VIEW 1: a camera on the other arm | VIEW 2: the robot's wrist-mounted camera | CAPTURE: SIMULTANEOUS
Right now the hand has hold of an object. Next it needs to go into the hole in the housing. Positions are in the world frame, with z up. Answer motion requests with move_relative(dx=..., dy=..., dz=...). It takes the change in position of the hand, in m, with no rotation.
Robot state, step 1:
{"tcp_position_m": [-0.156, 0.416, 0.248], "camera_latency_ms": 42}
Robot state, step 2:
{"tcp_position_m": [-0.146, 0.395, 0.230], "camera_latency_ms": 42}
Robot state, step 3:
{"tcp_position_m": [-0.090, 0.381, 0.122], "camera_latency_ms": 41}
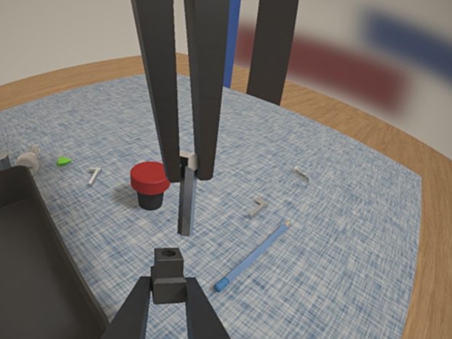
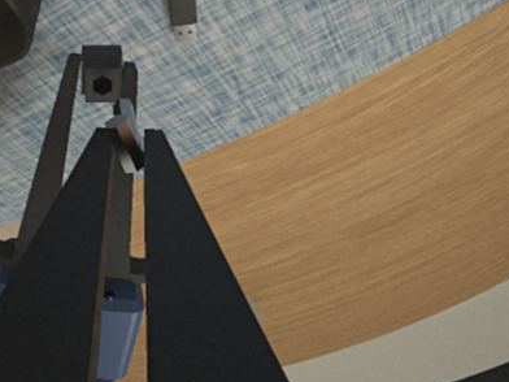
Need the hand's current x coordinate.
-0.090
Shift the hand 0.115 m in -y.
move_relative(dx=0.000, dy=-0.115, dz=0.000)
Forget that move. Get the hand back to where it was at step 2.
move_relative(dx=-0.056, dy=0.014, dz=0.108)
